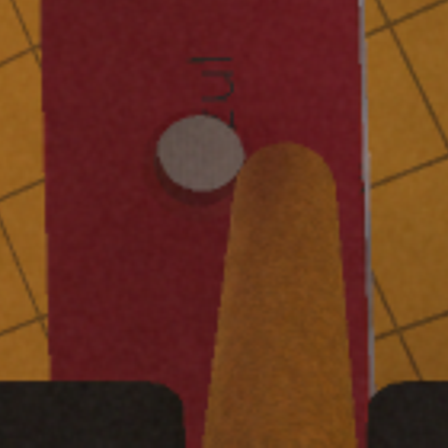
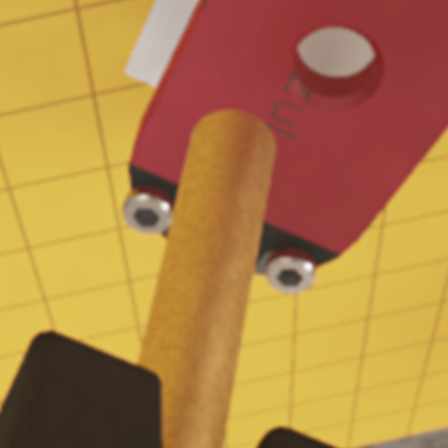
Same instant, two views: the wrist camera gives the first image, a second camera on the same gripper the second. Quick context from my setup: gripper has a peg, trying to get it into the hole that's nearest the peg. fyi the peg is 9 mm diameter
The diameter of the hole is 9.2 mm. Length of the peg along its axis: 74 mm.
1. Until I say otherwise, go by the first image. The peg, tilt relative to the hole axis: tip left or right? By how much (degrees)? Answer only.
0 deg
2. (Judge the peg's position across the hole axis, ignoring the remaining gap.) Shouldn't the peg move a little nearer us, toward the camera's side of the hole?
No
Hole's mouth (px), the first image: [198, 165]
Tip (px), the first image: [285, 193]
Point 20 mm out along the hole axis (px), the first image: [181, 255]
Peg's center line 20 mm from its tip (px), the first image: [282, 303]
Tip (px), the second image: [233, 145]
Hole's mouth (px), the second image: [333, 69]
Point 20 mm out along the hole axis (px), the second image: [316, 188]
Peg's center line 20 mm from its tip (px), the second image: [204, 282]
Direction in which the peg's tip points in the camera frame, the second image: [0.18, -0.81, 0.56]
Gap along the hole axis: 15 mm
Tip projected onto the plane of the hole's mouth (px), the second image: [251, 57]
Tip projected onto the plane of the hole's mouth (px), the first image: [285, 132]
